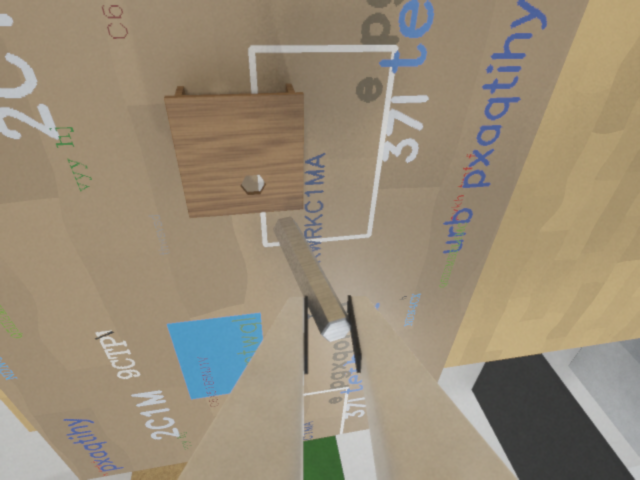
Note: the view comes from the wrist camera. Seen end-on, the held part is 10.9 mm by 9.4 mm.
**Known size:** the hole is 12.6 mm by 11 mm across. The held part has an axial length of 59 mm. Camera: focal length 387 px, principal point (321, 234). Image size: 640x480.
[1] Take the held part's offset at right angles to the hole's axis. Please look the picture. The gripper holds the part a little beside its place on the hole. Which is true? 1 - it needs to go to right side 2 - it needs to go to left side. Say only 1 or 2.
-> 2
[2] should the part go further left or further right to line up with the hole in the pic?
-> further left
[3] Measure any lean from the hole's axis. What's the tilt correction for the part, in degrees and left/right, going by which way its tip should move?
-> 10° right
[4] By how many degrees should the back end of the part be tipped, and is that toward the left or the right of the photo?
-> 10°, toward the left.
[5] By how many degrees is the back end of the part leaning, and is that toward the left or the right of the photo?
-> 10°, toward the right.
